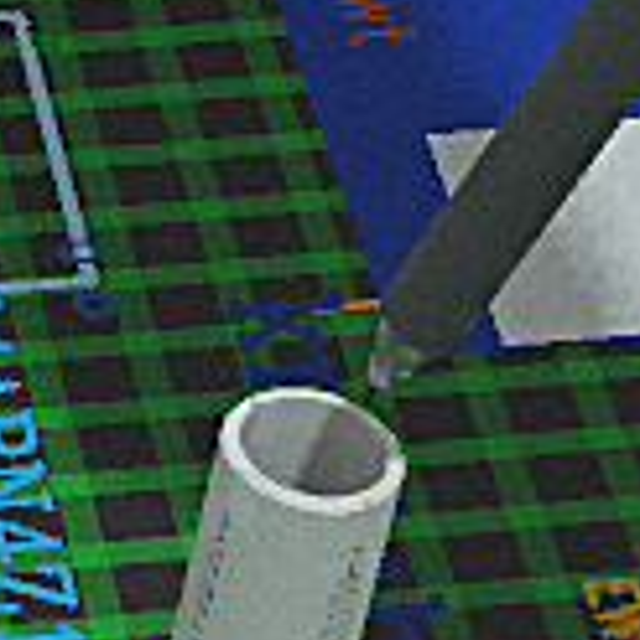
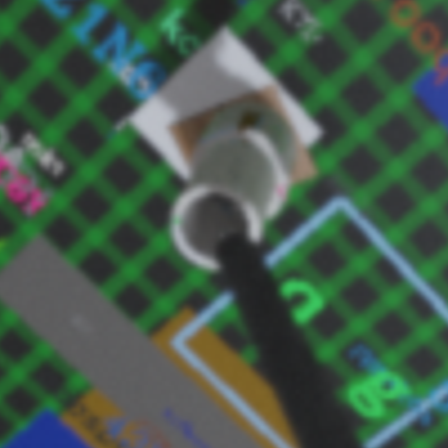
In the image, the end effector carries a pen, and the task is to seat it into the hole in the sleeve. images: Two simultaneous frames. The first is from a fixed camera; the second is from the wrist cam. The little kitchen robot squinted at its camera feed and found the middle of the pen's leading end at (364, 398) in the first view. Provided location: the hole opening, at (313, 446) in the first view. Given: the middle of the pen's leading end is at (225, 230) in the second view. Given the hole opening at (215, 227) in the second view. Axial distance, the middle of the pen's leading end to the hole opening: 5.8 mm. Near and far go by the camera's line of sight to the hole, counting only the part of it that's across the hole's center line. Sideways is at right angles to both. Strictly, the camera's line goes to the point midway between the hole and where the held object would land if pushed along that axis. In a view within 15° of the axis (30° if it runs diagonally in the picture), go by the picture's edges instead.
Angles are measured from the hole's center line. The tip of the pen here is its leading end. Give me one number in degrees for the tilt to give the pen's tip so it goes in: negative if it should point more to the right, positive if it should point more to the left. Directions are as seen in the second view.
-16°
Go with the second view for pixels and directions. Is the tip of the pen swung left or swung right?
It's swung left.
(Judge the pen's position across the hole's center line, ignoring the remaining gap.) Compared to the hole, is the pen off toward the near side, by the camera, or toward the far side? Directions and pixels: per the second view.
Toward the near side, 2.4 mm.
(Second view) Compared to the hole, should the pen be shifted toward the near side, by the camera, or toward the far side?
Toward the far side, 2.4 mm.
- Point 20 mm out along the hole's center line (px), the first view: (362, 253)
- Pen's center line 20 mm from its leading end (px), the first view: (471, 249)
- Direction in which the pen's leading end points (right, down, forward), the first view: [-0.35, 0.69, 0.63]
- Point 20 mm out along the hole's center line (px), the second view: (197, 267)
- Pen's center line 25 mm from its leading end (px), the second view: (252, 286)
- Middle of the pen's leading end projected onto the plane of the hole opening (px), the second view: (230, 219)
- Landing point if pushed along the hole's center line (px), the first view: (350, 454)
